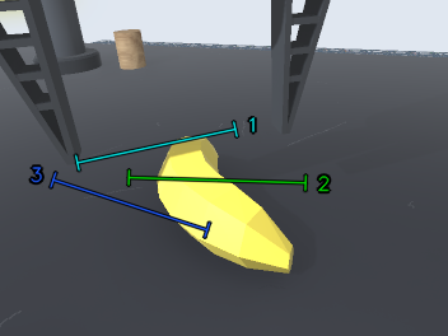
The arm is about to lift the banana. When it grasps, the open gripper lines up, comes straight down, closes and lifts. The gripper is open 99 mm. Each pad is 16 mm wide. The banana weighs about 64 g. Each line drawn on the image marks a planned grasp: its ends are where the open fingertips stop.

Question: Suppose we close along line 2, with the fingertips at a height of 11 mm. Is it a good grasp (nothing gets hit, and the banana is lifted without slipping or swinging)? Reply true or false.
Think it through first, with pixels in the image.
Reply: Open fingertips: (128, 177) and (305, 182)
Way in: clear.
The fingers overlap it by 18 mm from their tips.
Width at the pads: 34 mm
Once gripped, the pads press on it about 5° from head-on.
Weight: about 64 g
Center of mass: (203, 189), 17 mm horizontally from the middle of where it's gripped
The pads can hold that.
Answer: true
